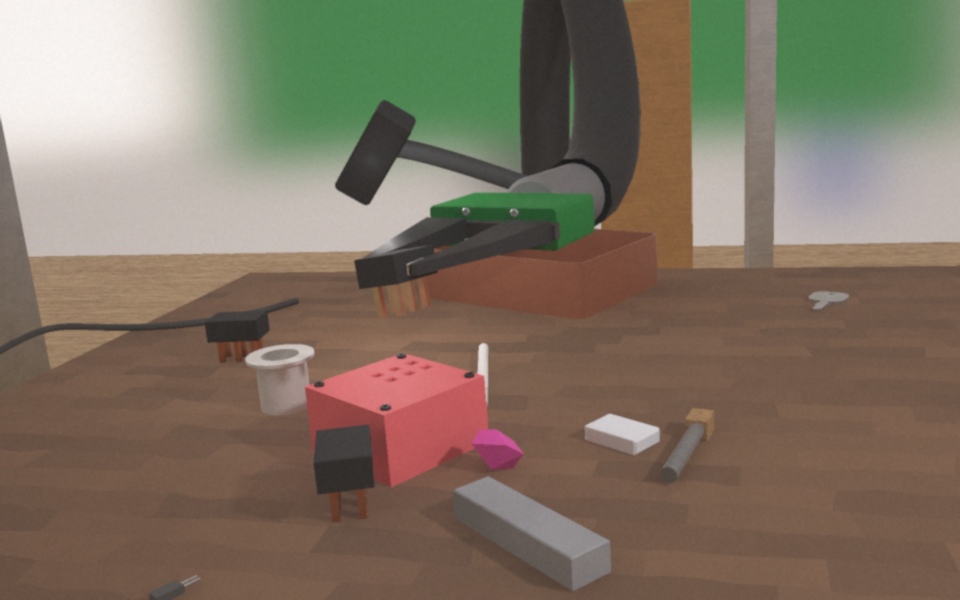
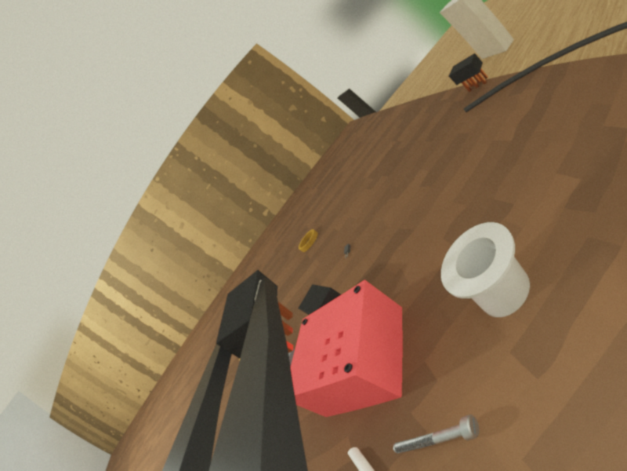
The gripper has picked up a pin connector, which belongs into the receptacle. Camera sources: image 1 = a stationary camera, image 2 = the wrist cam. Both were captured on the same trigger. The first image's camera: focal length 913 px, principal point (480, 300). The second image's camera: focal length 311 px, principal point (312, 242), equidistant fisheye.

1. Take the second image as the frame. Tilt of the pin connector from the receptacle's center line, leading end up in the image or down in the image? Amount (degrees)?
Down, 5°
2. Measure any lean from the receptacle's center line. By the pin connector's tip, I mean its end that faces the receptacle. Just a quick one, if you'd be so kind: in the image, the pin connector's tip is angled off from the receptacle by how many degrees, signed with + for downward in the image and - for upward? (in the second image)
+5°
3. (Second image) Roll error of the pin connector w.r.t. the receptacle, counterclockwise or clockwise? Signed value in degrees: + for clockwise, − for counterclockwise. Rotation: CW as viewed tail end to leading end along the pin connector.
-16
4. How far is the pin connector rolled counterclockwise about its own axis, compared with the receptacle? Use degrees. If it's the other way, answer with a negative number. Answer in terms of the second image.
16
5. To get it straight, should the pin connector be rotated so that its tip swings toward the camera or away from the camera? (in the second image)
Toward the camera
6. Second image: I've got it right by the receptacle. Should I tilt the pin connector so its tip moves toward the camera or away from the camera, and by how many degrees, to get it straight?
Tip toward the camera, 9°
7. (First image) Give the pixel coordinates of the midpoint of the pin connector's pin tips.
(405, 311)
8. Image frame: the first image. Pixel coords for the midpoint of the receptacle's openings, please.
(401, 371)
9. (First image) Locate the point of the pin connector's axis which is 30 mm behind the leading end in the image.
(394, 255)
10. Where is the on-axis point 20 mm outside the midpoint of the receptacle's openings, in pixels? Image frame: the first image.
(398, 335)
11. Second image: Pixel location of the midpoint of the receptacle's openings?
(330, 354)
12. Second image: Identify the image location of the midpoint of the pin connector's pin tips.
(282, 337)
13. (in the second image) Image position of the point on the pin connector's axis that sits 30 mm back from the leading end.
(240, 306)
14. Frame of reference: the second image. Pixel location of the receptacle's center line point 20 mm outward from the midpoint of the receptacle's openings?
(303, 339)
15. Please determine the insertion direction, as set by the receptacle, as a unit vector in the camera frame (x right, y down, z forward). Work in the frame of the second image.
[0.77, 0.57, 0.30]
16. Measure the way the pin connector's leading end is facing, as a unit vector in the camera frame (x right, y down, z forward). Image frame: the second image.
[0.65, 0.64, 0.42]
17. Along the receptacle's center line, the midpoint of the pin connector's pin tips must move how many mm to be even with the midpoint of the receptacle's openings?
32.1 mm
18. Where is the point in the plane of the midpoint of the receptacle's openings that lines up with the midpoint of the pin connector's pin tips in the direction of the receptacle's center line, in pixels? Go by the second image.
(327, 361)
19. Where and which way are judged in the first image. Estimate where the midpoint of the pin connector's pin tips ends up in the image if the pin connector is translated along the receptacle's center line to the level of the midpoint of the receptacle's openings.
(410, 369)
